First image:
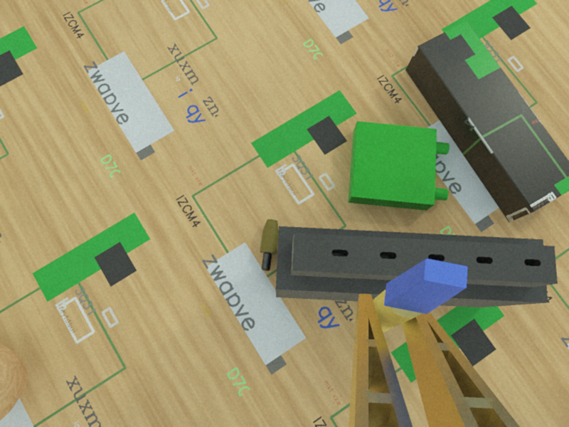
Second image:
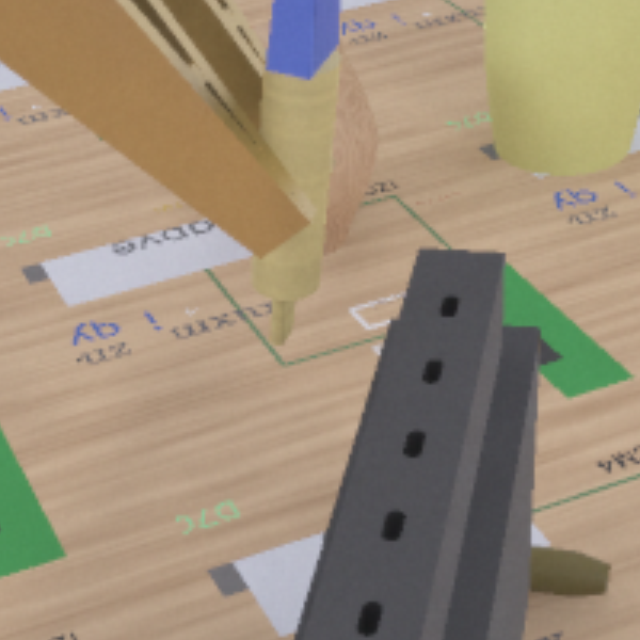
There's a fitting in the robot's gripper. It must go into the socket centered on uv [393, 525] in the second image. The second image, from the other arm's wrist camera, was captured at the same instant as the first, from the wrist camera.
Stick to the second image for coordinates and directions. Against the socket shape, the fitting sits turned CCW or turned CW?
CW
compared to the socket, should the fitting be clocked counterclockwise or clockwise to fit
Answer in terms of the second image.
counterclockwise
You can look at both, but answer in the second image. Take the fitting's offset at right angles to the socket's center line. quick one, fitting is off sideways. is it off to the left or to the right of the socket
to the left
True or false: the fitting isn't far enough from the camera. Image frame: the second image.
False
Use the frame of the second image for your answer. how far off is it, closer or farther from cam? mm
farther, 53.1 mm
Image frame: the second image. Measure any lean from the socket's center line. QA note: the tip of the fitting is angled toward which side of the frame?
Left
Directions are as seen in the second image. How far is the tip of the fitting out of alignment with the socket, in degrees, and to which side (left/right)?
7.1 degrees, left
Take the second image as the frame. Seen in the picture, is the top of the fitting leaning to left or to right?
right
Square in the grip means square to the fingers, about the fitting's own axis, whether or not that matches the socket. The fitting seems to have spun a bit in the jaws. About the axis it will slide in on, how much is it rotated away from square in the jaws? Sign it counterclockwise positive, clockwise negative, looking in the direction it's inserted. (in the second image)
-8.1°
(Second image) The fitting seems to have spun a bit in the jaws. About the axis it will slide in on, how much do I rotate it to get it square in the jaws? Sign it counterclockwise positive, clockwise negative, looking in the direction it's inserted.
8.1°
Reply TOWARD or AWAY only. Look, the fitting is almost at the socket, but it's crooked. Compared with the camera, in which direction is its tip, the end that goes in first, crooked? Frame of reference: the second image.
AWAY
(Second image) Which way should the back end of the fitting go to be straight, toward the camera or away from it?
Away from the camera, by 2.4°.
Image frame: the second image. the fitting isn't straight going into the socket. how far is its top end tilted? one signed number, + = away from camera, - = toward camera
-2.4°
